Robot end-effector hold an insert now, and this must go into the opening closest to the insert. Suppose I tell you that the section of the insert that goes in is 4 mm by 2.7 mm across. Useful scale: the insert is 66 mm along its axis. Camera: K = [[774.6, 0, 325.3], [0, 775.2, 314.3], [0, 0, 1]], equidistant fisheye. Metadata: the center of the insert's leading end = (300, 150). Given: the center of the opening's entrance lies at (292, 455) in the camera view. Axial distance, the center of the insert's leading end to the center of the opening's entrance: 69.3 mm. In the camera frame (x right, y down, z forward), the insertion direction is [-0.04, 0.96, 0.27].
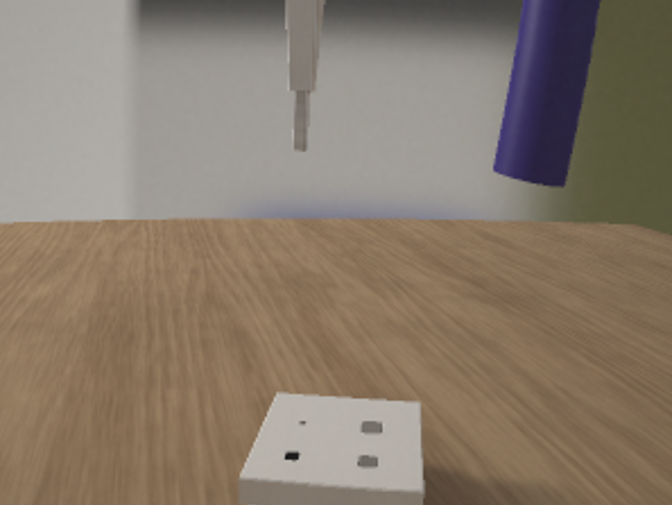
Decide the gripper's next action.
It's lined up and straight, so guide it straight in.
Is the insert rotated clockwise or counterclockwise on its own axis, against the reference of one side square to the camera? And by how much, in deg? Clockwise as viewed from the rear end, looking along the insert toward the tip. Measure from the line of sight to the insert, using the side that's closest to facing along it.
Can't tell exactly from this view: probably between 29.0° clockwise and 27.0° counterclockwise. A closer look or another angle would help.
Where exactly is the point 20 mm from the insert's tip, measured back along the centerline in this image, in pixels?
(303, 55)
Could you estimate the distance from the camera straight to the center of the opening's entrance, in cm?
18.0 cm
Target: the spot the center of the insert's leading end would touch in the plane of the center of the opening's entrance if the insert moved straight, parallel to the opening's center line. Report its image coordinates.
(292, 455)
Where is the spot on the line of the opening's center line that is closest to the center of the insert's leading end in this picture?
(300, 150)
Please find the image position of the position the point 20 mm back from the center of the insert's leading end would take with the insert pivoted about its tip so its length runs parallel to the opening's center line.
(303, 55)
